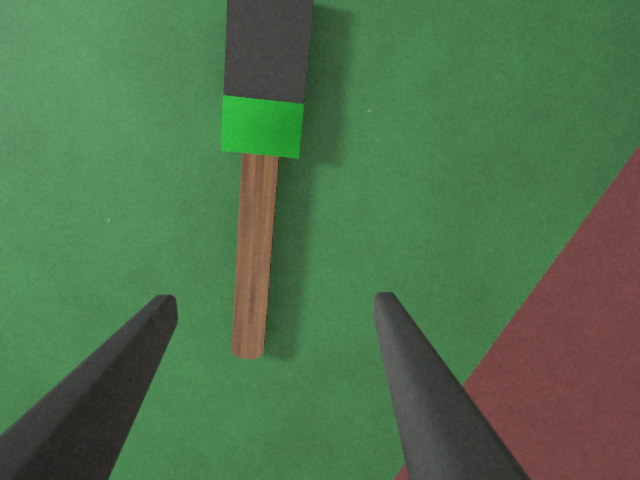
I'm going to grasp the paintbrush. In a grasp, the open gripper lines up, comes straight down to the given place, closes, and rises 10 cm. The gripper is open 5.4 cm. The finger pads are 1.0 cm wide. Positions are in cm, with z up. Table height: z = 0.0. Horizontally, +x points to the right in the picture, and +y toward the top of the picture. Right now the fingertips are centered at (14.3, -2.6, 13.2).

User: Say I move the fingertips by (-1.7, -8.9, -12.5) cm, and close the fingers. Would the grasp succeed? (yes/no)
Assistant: yes

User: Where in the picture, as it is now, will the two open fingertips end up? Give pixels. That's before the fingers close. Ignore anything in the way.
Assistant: (218, 347) and (312, 345)
